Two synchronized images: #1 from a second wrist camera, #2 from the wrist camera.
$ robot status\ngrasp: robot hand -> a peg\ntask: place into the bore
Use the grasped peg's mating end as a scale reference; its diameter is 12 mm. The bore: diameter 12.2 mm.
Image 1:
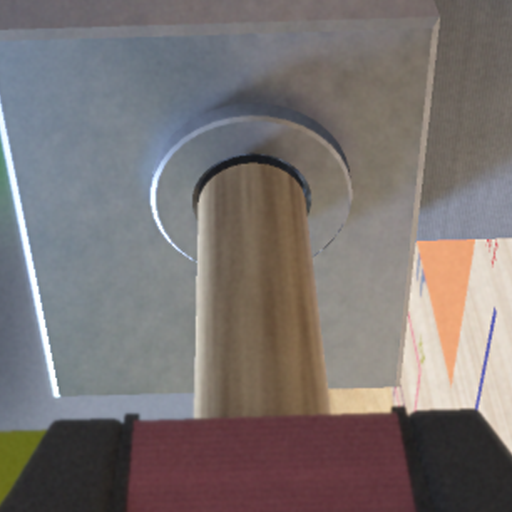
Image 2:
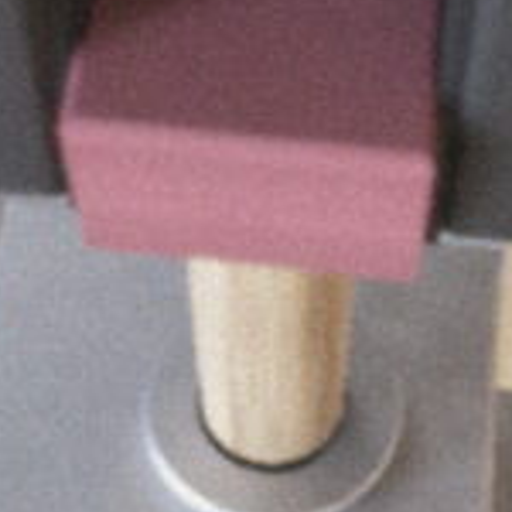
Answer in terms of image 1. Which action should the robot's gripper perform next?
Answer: It's lined up and straight, so guide it straight in.
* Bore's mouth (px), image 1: (251, 202)
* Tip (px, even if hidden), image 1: (251, 203)
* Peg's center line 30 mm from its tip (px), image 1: (262, 414)
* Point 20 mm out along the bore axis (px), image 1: (257, 330)
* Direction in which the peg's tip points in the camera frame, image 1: [-0.02, -0.60, 0.80]
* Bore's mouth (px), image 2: (273, 403)
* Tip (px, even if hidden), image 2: (273, 402)
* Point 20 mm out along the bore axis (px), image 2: (270, 285)
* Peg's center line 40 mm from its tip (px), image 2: (269, 117)
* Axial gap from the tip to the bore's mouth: 0.2 mm
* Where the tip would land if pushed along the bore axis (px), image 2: (273, 403)
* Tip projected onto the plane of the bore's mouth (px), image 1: (251, 202)
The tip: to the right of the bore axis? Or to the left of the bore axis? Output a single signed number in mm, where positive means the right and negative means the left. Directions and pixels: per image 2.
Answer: 0.0
